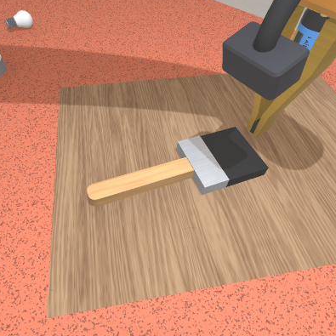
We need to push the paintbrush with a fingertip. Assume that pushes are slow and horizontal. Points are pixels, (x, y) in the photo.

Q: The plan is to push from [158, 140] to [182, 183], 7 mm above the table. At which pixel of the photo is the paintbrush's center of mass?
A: [194, 165]

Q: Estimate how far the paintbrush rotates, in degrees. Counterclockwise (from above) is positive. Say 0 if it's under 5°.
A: 25
